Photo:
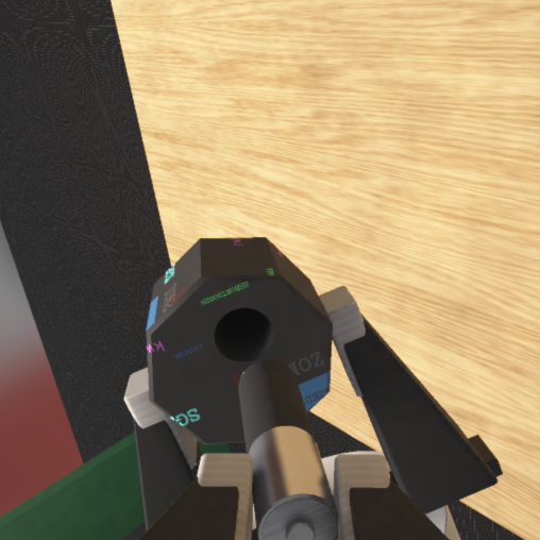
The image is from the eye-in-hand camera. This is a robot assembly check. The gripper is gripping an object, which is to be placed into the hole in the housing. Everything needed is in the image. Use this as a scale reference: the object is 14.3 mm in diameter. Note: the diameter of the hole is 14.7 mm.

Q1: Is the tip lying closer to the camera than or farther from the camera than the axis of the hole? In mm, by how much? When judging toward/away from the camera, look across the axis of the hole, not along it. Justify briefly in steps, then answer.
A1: Tip at [267, 385], hole at [243, 335]
Gap along the axis ≈ 8.5 mm
Pushed straight in, it lands at [264, 369]
Its miss has a component of 37.4 px farther from the camera
Scale that way ≈ 3.6 px/mm
Offset = 37.4 / 3.6 = 10.4 mm
So: Farther, 10.4 mm
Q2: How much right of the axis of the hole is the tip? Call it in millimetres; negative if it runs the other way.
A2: 3.4
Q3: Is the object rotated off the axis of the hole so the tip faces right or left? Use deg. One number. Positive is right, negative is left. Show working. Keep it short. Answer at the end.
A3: Tip at [267, 385]
50 mm back along its center line: [299, 531]
If it were straight, that would be at [299, 531]
The difference has a component of 0.0 px right
At about 5.93 px/mm, that's 0.0 / 5.93 = 0.0 mm
Its rear end leans asin(0.0 / 50) = 0° that way
So: 0
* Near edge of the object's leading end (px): [262, 359]
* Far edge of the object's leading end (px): [272, 411]
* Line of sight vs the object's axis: 29°
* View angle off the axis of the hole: 25°
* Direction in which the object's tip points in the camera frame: [-0.13, -0.27, 0.95]
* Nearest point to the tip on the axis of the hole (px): [246, 350]
